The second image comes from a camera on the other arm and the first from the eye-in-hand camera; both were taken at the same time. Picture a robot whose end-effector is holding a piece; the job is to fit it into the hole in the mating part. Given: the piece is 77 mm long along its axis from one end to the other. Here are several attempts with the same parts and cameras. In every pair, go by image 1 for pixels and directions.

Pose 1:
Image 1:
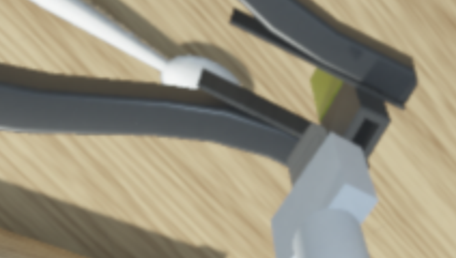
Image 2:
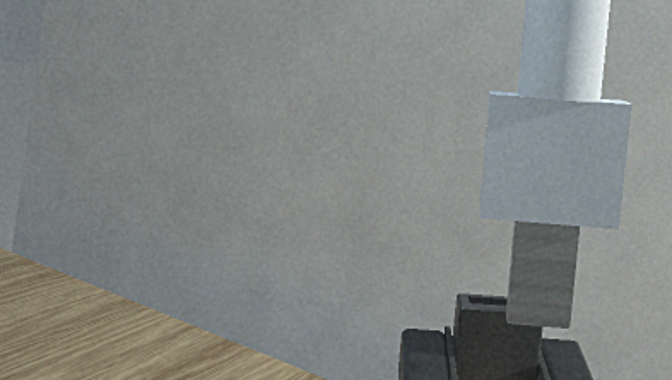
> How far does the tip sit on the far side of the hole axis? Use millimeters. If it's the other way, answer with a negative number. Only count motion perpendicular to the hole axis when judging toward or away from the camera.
-2.5
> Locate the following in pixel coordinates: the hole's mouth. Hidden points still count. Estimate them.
[359, 142]
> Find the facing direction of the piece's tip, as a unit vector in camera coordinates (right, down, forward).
[-0.05, -0.39, 0.92]

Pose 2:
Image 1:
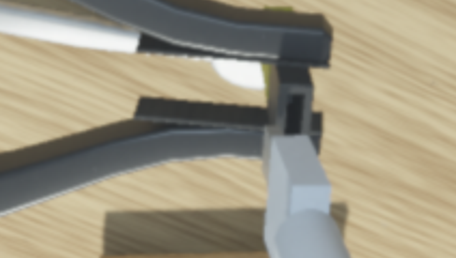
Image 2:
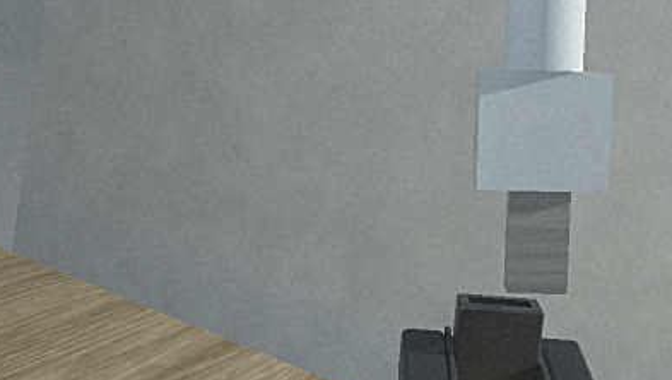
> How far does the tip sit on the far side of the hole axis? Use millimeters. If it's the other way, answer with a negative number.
+3.1
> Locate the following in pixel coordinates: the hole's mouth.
[294, 117]
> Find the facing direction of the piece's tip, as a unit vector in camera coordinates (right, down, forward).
[-0.14, -0.38, 0.91]
